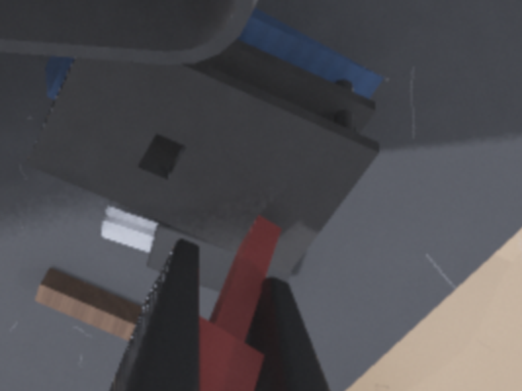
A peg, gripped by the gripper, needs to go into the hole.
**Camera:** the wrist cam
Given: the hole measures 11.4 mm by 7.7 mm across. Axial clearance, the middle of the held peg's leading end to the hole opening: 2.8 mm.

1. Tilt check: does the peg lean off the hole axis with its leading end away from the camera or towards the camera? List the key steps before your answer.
If it were straight, the peg would be seen about 45° from end-on
It's seen about 30° from end-on
Its tail end leans 45 - 30 = 15° towards the camera, so its leading end points away from the camera
Final answer: Away

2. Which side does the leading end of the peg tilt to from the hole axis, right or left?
Right

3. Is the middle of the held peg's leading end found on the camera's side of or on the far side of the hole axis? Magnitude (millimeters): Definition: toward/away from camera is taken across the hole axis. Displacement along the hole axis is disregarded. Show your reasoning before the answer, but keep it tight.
Leading end at (260, 237), hole at (161, 156)
Gap along the axis ≈ 2.8 mm
Pushed straight in, it lands at (260, 229)
Its miss has a component of 55.4 px away from the camera
Scale that way ≈ 3.19 px/mm
Offset = 55.4 / 3.19 = 17.4 mm
Final answer: 17.4 mm to the far side

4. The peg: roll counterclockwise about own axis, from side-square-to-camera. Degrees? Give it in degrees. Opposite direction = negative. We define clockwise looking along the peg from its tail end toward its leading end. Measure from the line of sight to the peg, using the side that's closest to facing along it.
-10

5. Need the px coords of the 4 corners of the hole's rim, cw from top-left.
(156, 133), (186, 146), (167, 179), (137, 167)

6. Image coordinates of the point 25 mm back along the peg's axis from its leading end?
(239, 294)

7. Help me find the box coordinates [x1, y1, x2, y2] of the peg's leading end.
[238, 214, 281, 260]

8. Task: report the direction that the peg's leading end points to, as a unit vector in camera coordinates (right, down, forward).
[0.22, -0.22, 0.95]
